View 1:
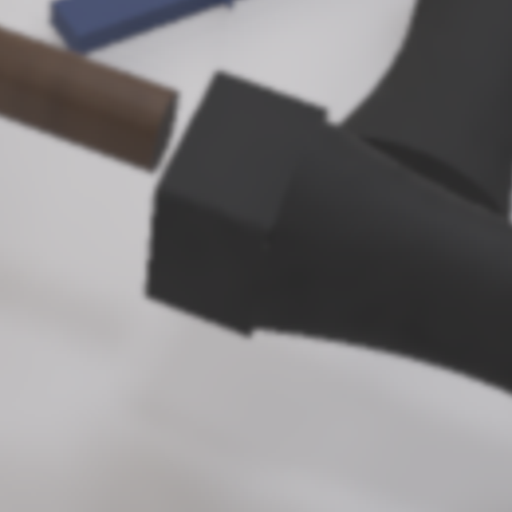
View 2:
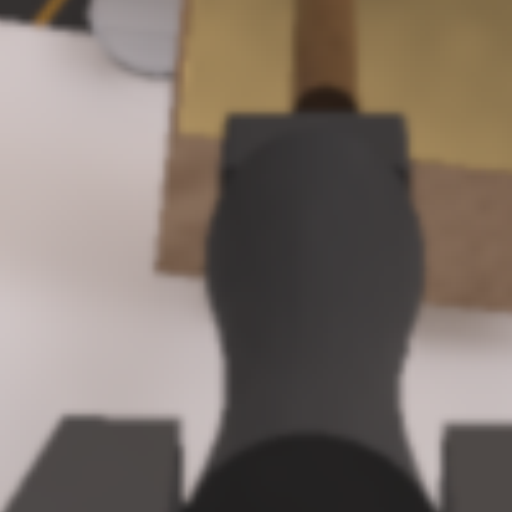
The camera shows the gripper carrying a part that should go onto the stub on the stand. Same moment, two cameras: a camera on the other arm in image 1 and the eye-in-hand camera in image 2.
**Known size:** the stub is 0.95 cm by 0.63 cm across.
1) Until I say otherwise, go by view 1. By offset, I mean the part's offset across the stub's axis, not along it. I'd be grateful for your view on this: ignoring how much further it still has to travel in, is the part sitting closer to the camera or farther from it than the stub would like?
farther

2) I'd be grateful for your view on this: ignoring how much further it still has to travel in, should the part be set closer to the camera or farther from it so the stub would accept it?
closer

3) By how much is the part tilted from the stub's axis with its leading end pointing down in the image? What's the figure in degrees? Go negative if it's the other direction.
0

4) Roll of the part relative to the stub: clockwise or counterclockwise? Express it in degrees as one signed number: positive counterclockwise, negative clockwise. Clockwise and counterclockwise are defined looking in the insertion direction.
7
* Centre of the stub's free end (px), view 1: (165, 132)
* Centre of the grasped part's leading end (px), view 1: (179, 185)
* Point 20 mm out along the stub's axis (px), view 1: (361, 205)
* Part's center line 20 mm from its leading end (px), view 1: (370, 256)
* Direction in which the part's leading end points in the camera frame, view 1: [-0.91, -0.35, 0.20]
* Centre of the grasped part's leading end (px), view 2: (315, 208)
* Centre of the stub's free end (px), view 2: (323, 133)
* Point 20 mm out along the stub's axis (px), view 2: (322, 237)
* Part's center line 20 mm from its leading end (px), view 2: (313, 320)
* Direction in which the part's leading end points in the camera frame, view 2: [-0.01, -0.40, 0.91]
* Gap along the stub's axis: 2 mm
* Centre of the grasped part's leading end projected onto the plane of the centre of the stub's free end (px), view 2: (315, 197)
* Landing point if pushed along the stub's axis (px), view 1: (158, 177)
